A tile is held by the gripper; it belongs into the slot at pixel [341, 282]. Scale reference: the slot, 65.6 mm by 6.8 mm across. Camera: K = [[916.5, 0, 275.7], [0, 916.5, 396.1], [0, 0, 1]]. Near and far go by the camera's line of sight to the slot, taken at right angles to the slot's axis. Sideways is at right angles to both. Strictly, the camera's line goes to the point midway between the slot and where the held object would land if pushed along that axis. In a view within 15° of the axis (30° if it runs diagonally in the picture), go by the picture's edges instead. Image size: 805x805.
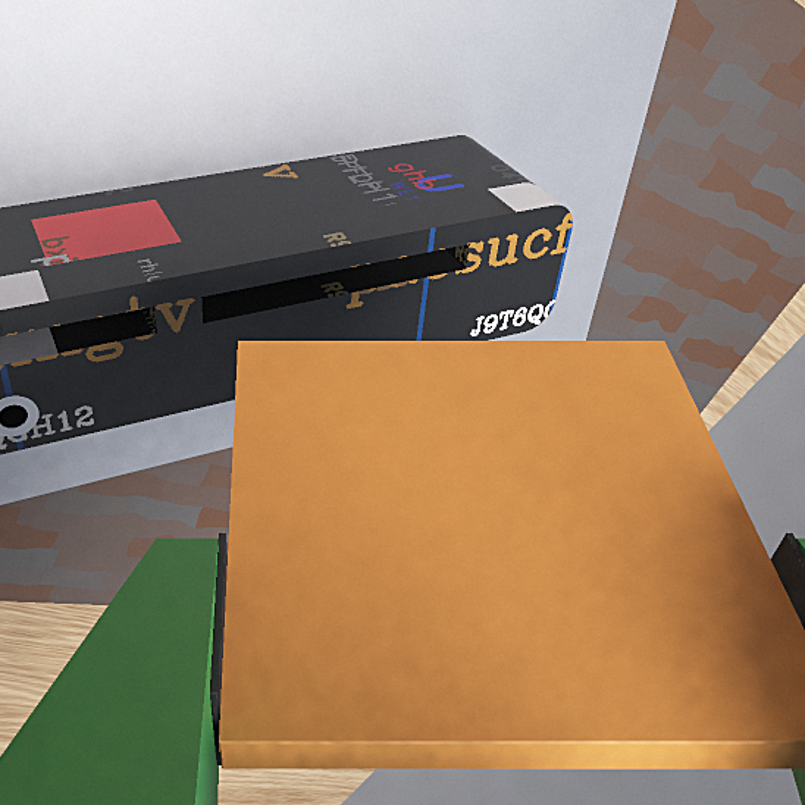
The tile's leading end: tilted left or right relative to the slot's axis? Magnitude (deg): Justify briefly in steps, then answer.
Leading end at x=448, y=354
50 mm back along its center line: x=508, y=639
If it were straight, that would be at x=666, y=595
The difference has a component of 146.8 px left
At about 8.79 px/mm, that's 146.8 / 8.79 = 16.7 mm
Its rear end leans asin(16.7 / 50) = 20° that way, so its leading end points right
=> 20° right
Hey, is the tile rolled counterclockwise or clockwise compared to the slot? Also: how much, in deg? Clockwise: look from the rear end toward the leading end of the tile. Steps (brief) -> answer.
Across its leading end, its midline runs from x=238, y=354 to x=658, y=354
Matched to the slot, that would run from x=238, y=351 to x=657, y=358
So it's rolled about 1° counterclockwise
=> 1° counterclockwise
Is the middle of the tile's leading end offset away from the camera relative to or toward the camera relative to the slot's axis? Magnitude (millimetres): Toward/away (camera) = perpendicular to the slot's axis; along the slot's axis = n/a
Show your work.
Leading end at x=448, y=354, slot at x=341, y=282
Gap along the axis ≈ 63.1 mm
Pushed straight in, it lands at x=294, y=184
Its miss has a component of 104.0 px toward the camera
Scale that way ≈ 3.74 px/mm
Offset = 104.0 / 3.74 = 27.8 mm
=> 27.8 mm toward
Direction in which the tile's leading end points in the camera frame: [0.00, -0.68, 0.73]
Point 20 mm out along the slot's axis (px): x=380, y=329
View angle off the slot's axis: 40°
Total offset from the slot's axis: 28.5 mm
